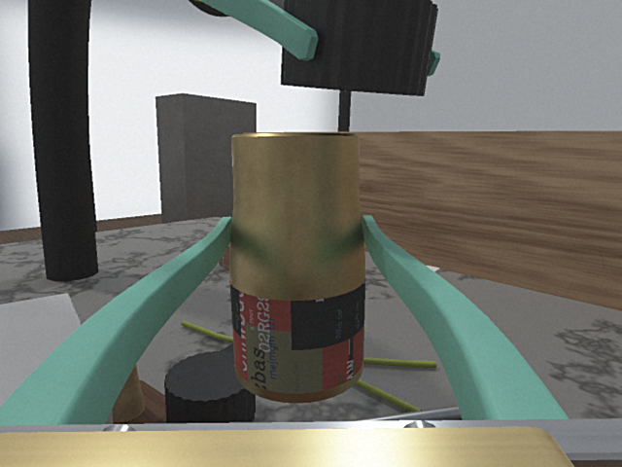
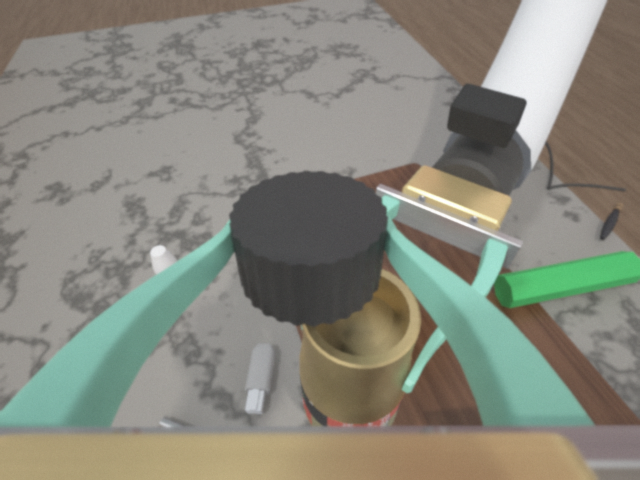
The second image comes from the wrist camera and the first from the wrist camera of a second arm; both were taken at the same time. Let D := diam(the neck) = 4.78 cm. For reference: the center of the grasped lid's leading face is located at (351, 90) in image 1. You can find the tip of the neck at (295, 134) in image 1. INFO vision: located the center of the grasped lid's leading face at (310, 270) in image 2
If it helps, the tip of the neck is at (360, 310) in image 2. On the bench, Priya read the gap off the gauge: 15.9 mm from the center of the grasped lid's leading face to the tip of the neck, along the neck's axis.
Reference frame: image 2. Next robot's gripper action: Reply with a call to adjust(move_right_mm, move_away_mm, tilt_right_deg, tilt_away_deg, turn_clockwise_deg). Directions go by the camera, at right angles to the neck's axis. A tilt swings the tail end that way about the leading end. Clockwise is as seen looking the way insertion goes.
adjust(20.2, -7.1, 0, -9, 0)
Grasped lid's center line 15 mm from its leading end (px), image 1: (355, 46)
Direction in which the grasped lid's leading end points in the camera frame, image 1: [-0.07, 0.94, 0.34]
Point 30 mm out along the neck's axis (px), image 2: (366, 264)
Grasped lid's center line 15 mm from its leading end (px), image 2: (309, 240)
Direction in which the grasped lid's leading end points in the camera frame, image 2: [0.01, 0.76, 0.65]
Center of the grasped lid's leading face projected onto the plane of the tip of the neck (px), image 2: (311, 293)
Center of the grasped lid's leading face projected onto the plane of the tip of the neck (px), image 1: (350, 134)
